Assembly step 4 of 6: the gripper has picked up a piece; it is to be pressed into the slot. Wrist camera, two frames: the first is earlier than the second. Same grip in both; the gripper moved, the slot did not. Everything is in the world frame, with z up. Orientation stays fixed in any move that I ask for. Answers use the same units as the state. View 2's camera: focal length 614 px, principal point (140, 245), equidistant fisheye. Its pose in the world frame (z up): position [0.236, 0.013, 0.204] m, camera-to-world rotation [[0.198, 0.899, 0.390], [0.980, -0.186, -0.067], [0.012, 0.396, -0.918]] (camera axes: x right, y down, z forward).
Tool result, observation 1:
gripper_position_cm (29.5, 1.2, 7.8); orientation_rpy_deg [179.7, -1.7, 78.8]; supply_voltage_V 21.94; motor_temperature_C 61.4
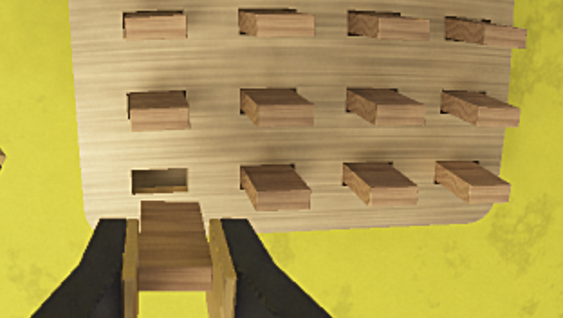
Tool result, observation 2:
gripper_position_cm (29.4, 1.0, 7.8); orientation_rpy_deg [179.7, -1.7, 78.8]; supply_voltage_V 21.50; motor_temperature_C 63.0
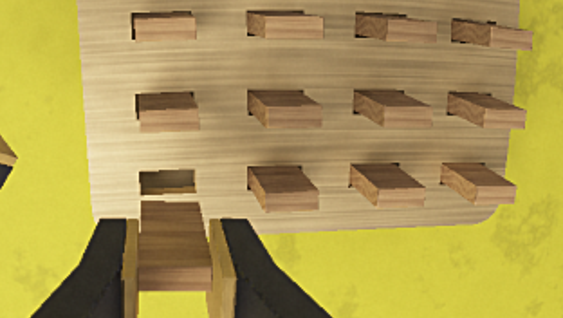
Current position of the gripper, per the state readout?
(29.4, 1.0, 7.8)

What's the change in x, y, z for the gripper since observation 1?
(-0.1, -0.2, 0.0)
